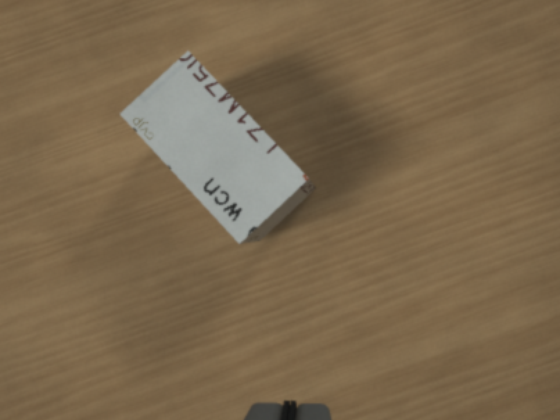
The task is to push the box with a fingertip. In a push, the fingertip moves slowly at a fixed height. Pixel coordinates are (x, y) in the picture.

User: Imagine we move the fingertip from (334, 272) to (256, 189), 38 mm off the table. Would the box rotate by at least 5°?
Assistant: No
